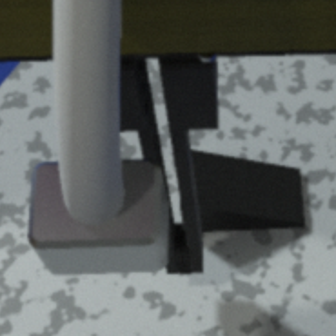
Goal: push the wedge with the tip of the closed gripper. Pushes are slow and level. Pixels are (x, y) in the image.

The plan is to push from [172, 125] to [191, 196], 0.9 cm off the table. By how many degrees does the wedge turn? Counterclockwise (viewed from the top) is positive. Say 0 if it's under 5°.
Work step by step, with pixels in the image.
In the image, it goes mostly down.
The center of mass is at [227, 193].
The push's line passes left of the center of mass.
Pushing down, left of the center of mass, turns it counterclockwise.
Answer: 32
